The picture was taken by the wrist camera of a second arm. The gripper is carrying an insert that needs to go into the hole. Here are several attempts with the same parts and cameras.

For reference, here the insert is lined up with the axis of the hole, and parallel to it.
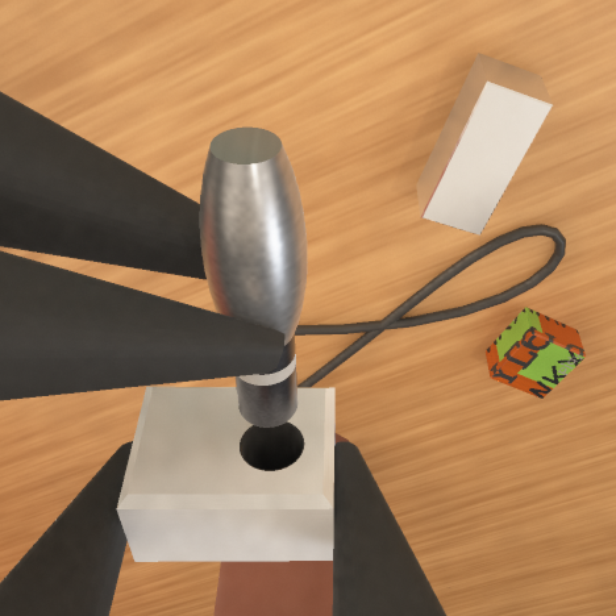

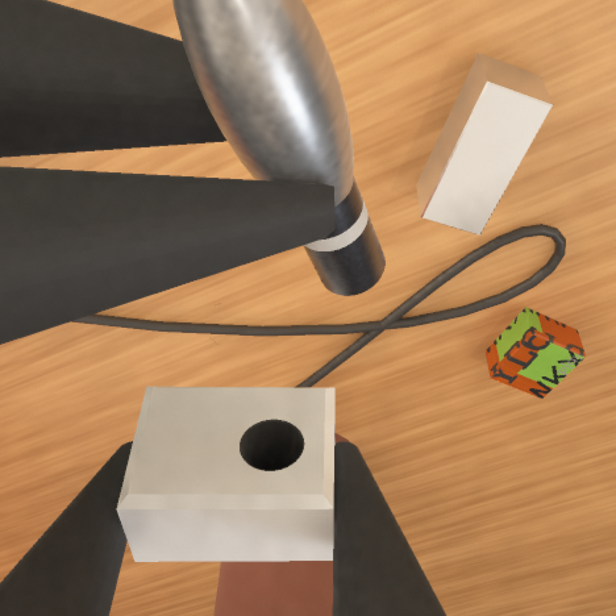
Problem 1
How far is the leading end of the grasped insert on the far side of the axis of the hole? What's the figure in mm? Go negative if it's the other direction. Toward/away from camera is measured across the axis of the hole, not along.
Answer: 1.0
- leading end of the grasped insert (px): (353, 269)
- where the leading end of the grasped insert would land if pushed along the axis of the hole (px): (349, 435)

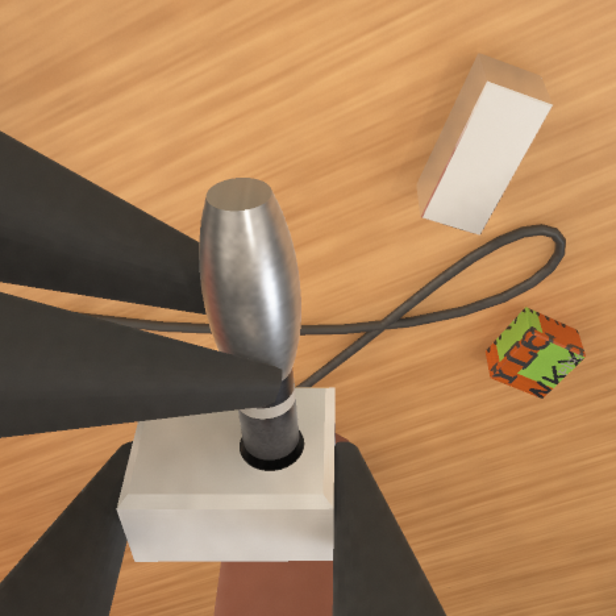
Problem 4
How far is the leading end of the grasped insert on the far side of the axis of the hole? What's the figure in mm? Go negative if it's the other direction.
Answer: 0.0
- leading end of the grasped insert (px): (271, 439)
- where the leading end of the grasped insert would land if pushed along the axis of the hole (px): (272, 444)

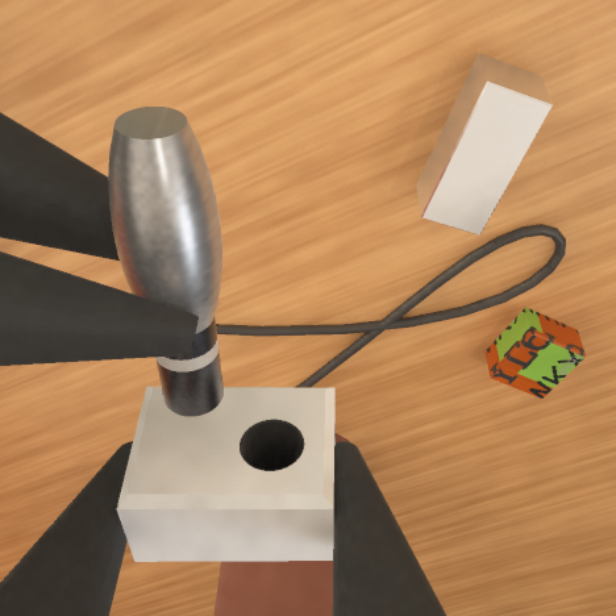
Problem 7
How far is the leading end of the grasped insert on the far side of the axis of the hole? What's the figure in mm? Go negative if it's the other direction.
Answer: 3.0
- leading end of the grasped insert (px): (194, 395)
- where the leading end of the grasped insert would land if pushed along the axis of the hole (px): (202, 439)

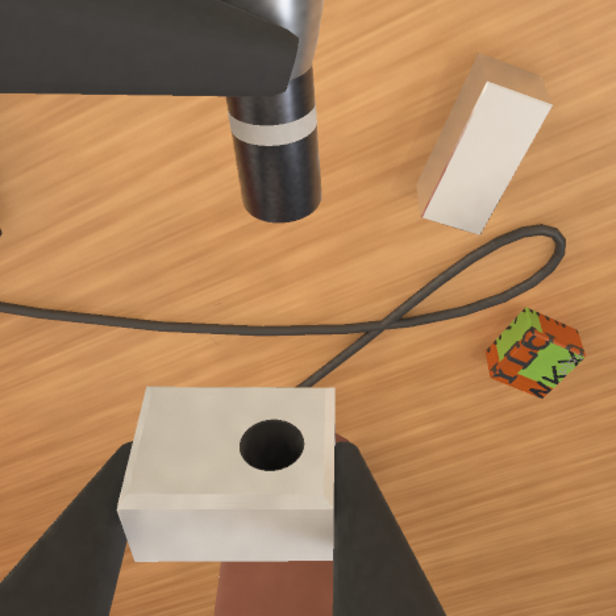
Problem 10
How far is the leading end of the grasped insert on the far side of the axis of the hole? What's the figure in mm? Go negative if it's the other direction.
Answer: -4.2
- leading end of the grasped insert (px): (282, 200)
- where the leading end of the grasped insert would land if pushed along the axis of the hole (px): (296, 465)

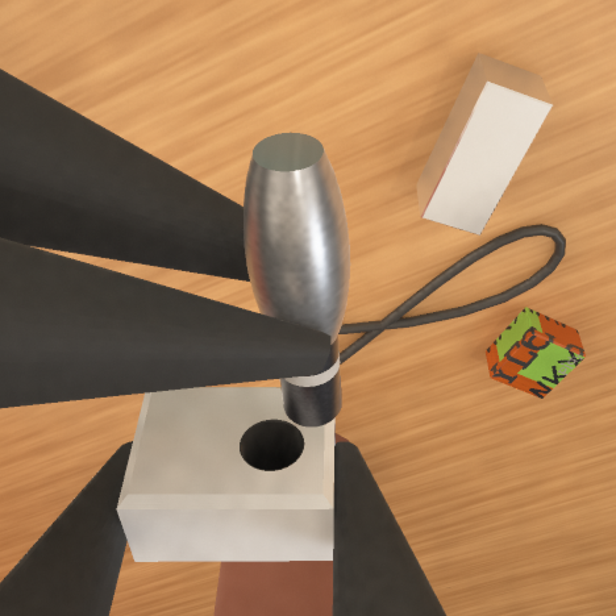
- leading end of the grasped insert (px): (313, 405)
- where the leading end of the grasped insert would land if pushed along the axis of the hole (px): (314, 442)
